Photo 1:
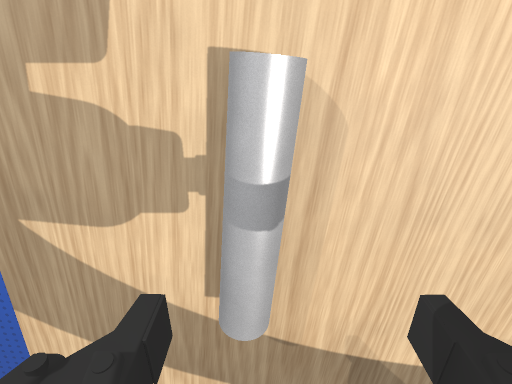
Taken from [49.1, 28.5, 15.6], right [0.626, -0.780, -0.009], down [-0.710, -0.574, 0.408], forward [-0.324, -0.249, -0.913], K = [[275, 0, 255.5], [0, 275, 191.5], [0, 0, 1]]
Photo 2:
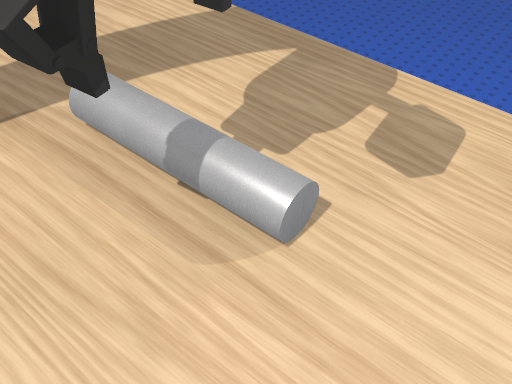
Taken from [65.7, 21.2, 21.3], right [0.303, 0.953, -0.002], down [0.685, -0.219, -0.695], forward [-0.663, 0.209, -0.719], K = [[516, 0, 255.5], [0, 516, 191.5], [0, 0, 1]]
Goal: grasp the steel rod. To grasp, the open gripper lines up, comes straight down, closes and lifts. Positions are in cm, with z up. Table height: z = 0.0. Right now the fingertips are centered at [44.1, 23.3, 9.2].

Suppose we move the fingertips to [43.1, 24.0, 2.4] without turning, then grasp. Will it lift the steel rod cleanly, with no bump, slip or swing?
No.

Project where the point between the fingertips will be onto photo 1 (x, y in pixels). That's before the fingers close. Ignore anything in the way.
[255, 217]

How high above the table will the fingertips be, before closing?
2.4 cm

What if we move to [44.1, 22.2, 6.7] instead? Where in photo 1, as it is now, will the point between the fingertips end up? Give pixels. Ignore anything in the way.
[302, 277]

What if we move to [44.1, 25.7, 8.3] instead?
[230, 257]

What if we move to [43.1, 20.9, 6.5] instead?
[307, 302]

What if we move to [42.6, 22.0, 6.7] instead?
[281, 302]

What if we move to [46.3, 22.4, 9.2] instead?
[358, 288]

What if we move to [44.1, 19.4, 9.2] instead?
[373, 367]

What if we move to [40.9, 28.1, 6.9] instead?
[135, 256]

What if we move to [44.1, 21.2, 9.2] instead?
[334, 344]
